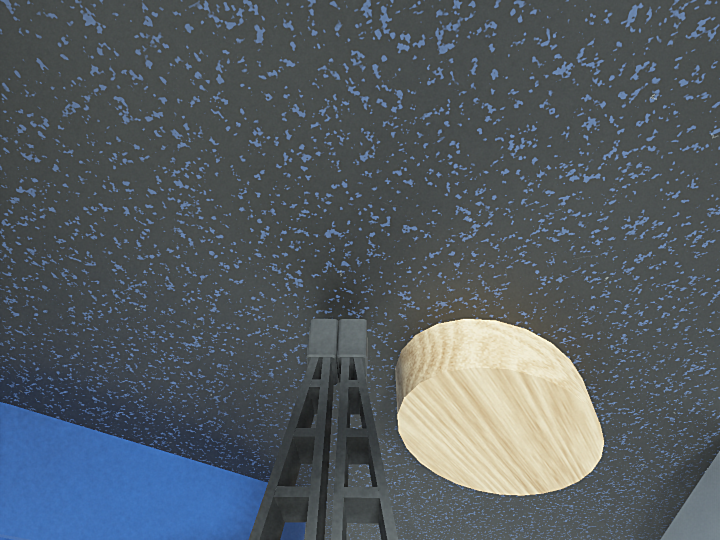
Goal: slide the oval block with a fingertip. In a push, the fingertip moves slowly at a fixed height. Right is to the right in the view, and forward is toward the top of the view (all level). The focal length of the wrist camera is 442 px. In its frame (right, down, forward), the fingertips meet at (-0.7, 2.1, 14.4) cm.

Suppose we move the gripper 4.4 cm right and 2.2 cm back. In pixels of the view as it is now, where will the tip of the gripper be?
(462, 372)

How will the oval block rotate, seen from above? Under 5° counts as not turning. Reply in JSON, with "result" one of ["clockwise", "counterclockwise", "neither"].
{"result": "clockwise"}
